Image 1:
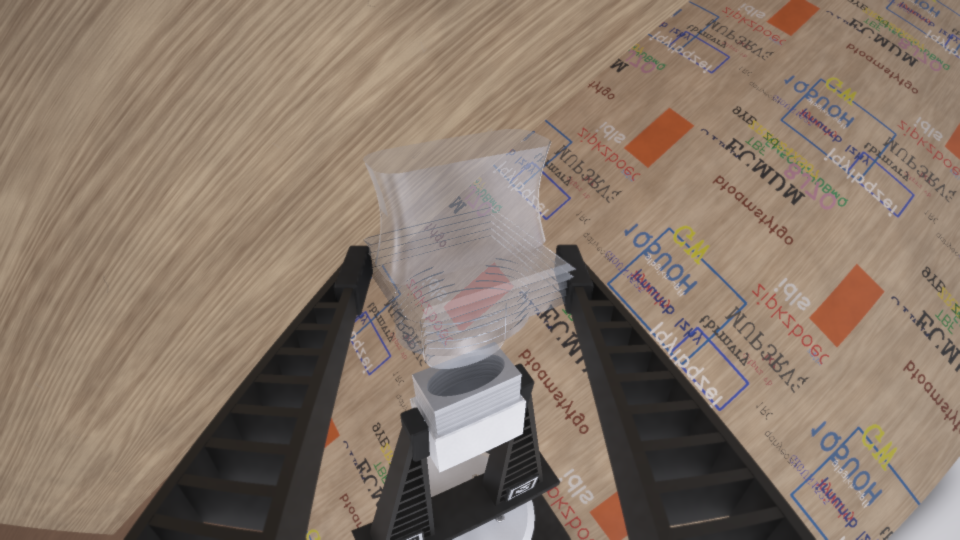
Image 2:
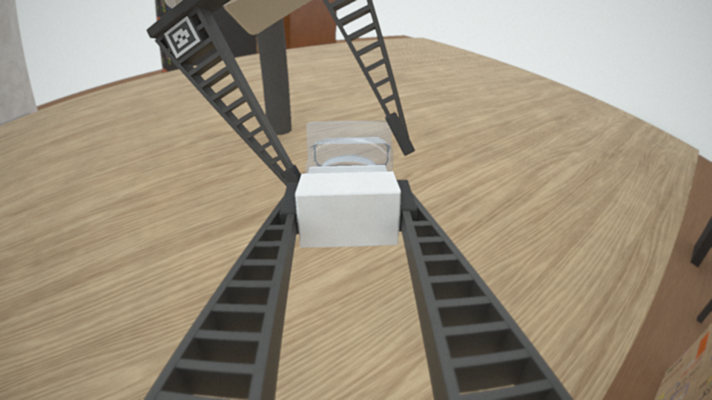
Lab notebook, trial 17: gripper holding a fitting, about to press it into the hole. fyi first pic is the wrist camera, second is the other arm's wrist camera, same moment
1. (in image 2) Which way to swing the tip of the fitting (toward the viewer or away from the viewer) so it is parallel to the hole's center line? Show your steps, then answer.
Tip at x=347, y=176
50 mm back along its center line: x=351, y=153
If it were straight, that would be at x=346, y=145
The difference has a component of 7.5 px away from the viewer
At about 1.77 px/mm, that's 7.5 / 1.77 = 4.2 mm
Its tail end leans asin(4.2 / 50) = 5° that way, so its tip points toward the viewer
Final answer: Away
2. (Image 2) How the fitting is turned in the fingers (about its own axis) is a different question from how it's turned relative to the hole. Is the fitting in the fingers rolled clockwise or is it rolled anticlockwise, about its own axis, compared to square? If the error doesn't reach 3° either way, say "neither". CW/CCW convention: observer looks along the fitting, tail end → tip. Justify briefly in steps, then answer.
Across its tip, its midline runs from x=319, y=176 to x=375, y=175
Square in the fingers, that would run from x=323, y=188 to x=372, y=163
So it's rolled about 27° anticlockwise
Final answer: Anticlockwise
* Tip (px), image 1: x=465, y=350
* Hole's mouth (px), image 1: x=466, y=374
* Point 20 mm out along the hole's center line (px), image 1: x=464, y=326
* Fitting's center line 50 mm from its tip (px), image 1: x=461, y=184
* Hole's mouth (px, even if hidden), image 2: x=347, y=185
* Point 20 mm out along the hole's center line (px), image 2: x=347, y=169
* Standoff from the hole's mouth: 10.5 mm
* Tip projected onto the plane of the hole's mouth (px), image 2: x=347, y=185
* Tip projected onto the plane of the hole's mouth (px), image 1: x=466, y=374
